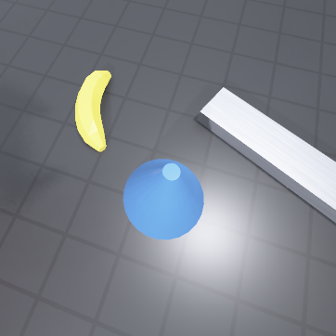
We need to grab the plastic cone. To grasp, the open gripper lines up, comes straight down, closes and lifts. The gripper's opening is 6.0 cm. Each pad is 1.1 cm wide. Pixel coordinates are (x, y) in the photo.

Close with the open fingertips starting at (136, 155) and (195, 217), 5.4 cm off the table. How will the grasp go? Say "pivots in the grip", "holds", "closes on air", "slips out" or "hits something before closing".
holds
